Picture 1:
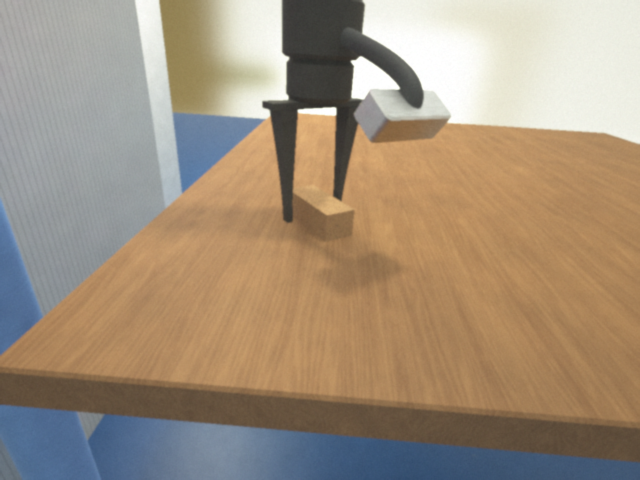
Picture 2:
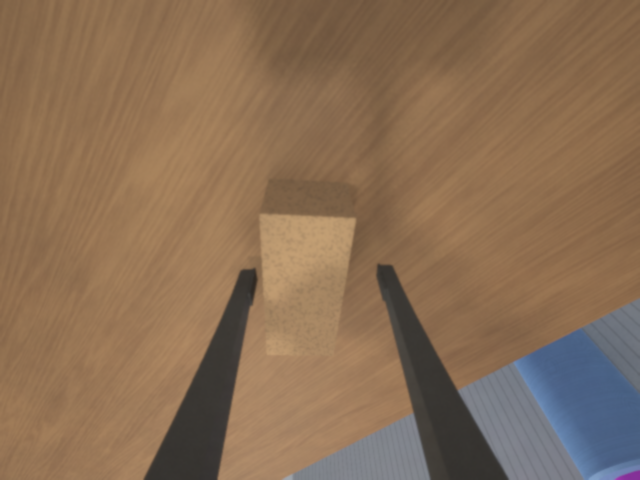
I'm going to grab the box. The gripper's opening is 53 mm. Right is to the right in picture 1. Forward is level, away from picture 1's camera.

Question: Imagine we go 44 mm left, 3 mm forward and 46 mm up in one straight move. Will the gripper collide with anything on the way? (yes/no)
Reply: yes
